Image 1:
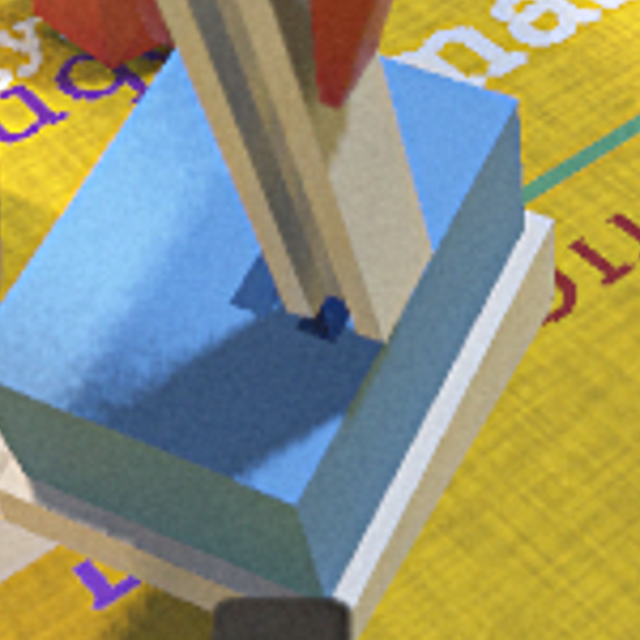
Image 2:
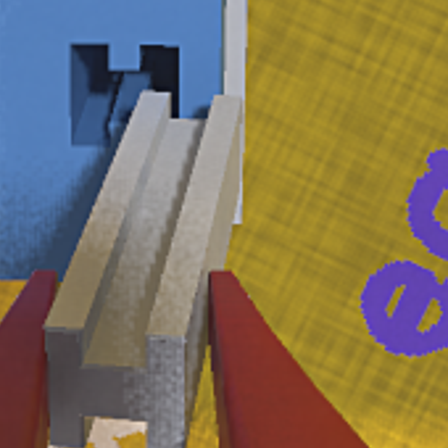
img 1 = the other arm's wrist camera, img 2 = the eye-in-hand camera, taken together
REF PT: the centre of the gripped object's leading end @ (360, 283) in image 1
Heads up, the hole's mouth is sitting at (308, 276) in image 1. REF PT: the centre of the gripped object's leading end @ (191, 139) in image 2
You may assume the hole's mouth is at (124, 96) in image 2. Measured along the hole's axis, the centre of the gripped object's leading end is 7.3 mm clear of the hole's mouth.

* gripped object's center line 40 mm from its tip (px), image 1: (274, 33)
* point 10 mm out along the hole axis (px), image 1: (296, 224)
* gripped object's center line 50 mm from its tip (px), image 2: (124, 359)
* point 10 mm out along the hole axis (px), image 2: (116, 124)
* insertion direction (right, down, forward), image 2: [0.09, -0.31, 0.95]
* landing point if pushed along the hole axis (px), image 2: (194, 118)
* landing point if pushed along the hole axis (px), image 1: (367, 319)

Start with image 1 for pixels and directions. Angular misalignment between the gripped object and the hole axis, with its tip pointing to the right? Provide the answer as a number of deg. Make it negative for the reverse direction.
4

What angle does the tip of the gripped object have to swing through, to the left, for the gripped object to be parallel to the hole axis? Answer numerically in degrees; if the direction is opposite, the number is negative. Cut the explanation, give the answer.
4

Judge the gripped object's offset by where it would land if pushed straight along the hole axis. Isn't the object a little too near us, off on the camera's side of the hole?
Yes

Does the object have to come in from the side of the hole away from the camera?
No
